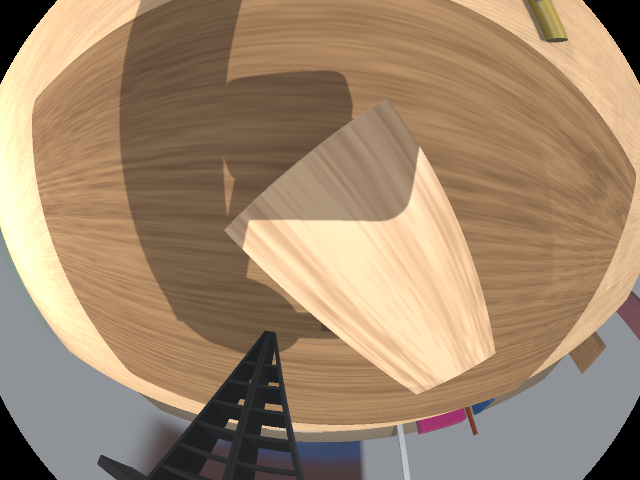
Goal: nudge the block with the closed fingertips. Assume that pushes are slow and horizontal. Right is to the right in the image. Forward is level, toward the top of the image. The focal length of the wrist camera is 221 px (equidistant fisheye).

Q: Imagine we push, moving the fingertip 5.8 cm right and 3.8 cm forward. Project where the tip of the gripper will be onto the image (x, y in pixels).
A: (392, 286)

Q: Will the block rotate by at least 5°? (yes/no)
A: yes
